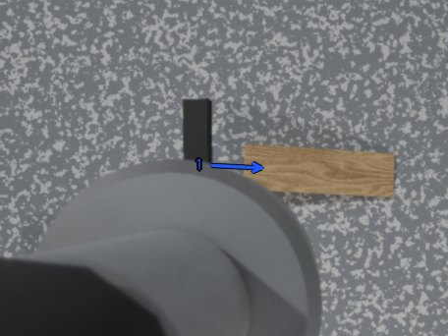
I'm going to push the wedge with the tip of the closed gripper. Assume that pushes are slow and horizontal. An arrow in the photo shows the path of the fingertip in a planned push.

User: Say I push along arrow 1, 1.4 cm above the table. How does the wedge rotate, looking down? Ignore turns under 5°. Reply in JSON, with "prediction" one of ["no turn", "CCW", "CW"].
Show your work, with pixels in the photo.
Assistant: The push goes from (212, 165) to (261, 167).
In the photo, it goes mostly right.
The center of mass is at (301, 170).
The push's line passes through the center of mass.
Pushing right, through the center of mass, slides it with almost no turn.
Answer: {"prediction": "no turn"}
